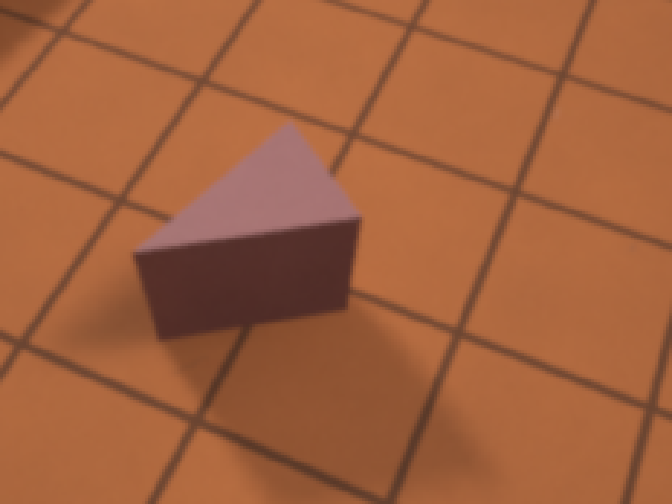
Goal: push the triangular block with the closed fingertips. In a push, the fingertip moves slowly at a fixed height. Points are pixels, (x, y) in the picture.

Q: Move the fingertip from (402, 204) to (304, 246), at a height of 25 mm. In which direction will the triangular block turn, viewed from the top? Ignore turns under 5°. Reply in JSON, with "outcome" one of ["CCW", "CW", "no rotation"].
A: {"outcome": "CW"}
